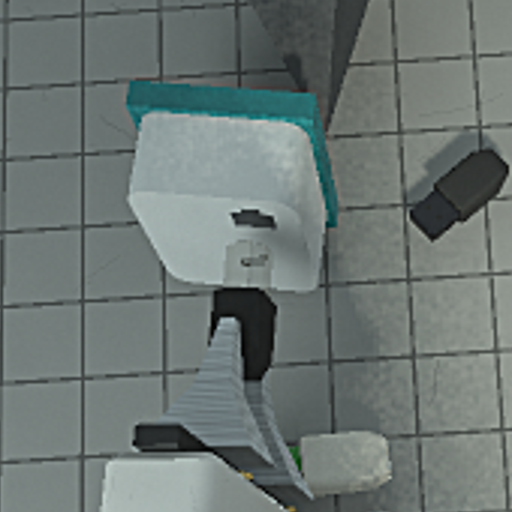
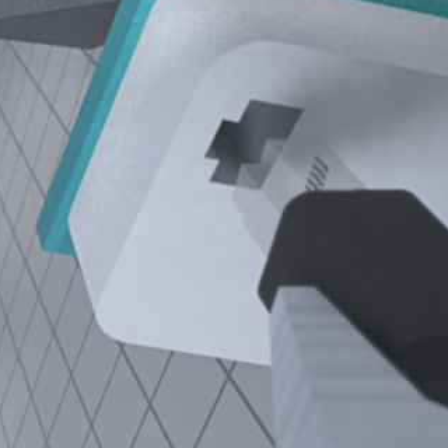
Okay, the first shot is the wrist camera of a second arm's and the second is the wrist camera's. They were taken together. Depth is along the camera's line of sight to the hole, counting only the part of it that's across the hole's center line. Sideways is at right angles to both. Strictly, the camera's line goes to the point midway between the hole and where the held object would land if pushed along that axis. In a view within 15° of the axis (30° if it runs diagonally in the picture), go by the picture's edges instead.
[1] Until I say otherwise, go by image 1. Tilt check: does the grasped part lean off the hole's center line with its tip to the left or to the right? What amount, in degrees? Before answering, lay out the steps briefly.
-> Tip at (250, 248)
30 mm back along its center line: (241, 347)
If it were straight, that would be at (236, 345)
The difference has a component of 5.5 px to the right
At about 3.62 px/mm, that's 5.5 / 3.62 = 1.5 mm
Its back end leans asin(1.5 / 30) = 3° that way, so its tip points to the left
Answer: 3 degrees left
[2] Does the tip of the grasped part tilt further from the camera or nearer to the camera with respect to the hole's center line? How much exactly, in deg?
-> 2 degrees nearer
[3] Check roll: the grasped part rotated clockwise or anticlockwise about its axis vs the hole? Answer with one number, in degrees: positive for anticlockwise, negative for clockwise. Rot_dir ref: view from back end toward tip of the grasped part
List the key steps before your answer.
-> Across its tip, its midline runs from (231, 249) to (269, 247)
Matched to the hole, that would run from (230, 247) to (270, 249)
So it's rolled about 11° anticlockwise
Answer: +11
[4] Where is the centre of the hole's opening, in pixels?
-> (253, 220)
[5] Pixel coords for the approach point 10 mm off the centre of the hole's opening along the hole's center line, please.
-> (249, 252)
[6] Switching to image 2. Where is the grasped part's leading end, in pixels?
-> (279, 180)
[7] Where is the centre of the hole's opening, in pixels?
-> (255, 146)
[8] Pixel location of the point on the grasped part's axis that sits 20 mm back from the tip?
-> (352, 271)
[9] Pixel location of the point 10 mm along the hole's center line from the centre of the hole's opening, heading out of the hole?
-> (280, 186)
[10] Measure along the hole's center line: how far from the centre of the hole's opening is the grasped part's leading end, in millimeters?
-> 8.8 mm
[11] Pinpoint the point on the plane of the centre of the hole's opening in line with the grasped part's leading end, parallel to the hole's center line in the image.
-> (256, 145)
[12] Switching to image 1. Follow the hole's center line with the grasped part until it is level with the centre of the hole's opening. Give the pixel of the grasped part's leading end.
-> (254, 220)
